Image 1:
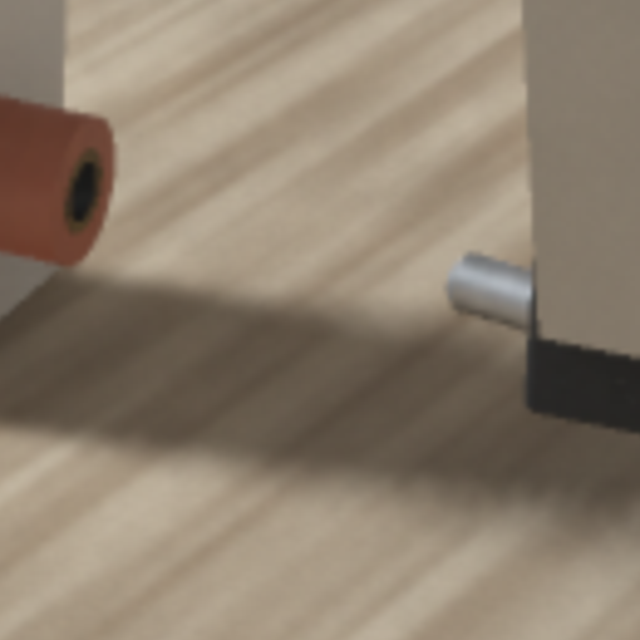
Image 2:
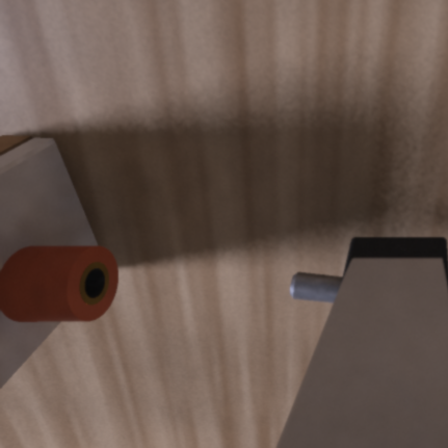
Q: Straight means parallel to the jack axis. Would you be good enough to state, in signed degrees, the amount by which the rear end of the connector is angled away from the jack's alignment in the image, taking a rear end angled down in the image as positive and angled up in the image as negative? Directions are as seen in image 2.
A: +7°
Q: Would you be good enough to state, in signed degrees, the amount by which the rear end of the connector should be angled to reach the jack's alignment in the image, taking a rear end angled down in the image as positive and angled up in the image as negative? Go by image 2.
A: -7°
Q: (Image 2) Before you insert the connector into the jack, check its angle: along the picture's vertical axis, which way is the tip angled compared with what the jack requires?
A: Up
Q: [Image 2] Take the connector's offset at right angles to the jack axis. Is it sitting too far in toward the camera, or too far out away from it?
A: Too far out away from it
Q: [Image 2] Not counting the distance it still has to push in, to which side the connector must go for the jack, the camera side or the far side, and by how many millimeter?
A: To the camera side, 0.7 mm.
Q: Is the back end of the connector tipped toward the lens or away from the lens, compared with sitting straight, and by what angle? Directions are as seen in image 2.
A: Away from the lens, 6°
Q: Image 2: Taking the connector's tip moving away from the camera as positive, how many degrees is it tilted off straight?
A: -6°
